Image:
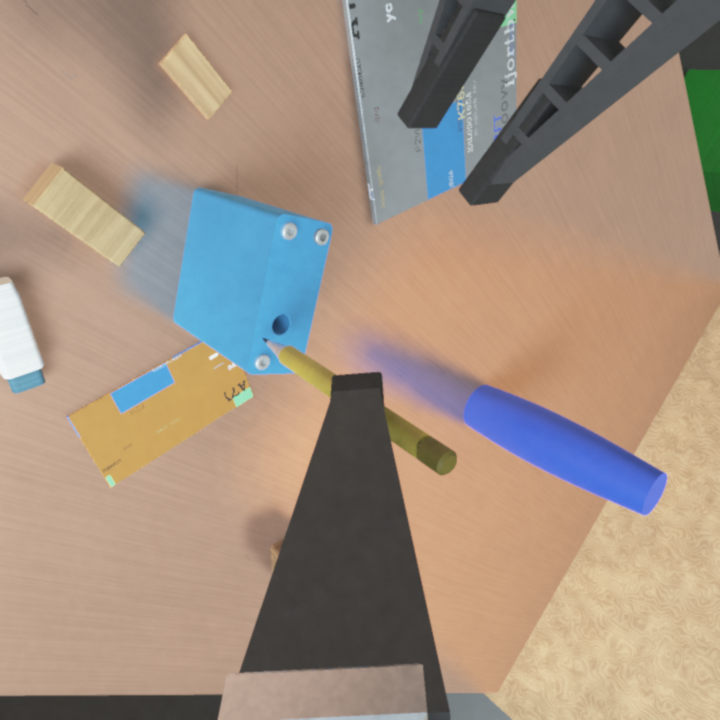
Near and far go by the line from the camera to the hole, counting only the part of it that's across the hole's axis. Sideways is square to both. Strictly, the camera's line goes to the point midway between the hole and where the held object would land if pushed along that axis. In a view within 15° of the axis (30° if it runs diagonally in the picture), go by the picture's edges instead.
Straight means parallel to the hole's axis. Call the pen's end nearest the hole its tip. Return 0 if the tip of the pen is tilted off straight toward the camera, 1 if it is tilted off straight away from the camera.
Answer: 1
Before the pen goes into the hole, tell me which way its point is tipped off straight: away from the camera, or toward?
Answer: Away
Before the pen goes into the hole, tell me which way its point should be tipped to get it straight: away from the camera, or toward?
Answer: Toward
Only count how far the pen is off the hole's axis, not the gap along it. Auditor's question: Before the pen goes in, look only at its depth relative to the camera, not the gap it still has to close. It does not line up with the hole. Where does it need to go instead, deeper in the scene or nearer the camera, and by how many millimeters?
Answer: Deeper in the scene, 7 mm
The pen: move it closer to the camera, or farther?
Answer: Farther
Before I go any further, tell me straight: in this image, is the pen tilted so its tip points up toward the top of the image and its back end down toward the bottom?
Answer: Yes
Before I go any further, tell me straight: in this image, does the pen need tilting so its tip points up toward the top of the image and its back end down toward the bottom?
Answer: No
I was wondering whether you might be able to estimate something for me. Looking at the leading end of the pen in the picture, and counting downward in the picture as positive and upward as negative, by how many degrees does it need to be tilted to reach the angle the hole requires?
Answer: +2.0°
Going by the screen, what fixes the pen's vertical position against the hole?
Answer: Bring it higher
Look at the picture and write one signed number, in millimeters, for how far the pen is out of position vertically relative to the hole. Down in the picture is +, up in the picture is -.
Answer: +8 mm
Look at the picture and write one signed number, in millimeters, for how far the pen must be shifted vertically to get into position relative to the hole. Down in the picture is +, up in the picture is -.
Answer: -8 mm
